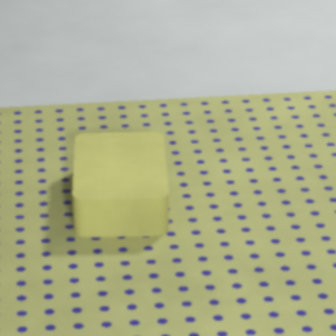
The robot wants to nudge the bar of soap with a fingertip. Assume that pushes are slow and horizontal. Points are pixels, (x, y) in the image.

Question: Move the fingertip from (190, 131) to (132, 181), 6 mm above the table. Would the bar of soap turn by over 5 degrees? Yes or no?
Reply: No
